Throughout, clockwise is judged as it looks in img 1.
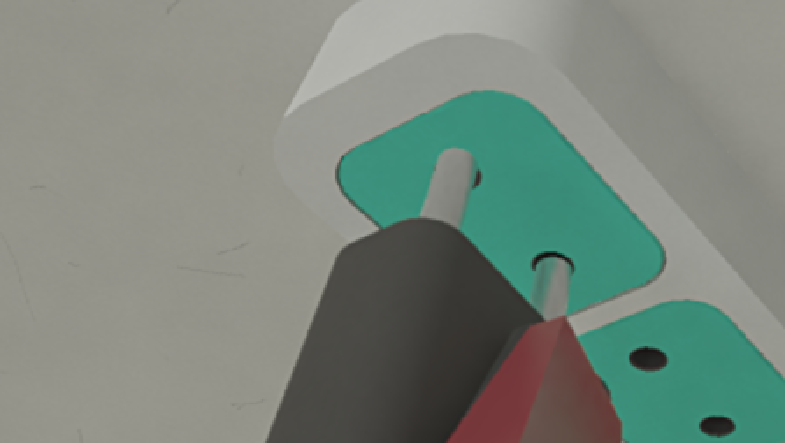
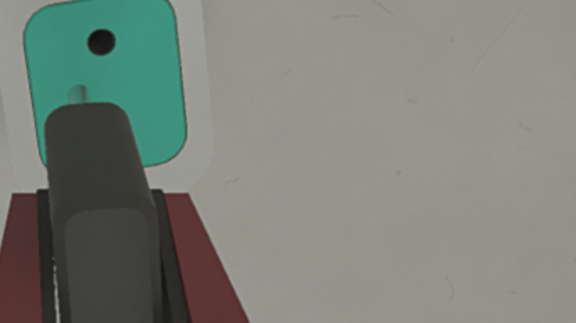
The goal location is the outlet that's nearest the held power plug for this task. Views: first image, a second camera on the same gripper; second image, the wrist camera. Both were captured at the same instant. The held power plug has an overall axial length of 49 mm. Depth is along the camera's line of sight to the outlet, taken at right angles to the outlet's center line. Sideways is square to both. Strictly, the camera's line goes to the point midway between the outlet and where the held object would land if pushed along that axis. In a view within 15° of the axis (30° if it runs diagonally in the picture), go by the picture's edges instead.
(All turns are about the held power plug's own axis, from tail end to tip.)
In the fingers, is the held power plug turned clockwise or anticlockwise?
anticlockwise
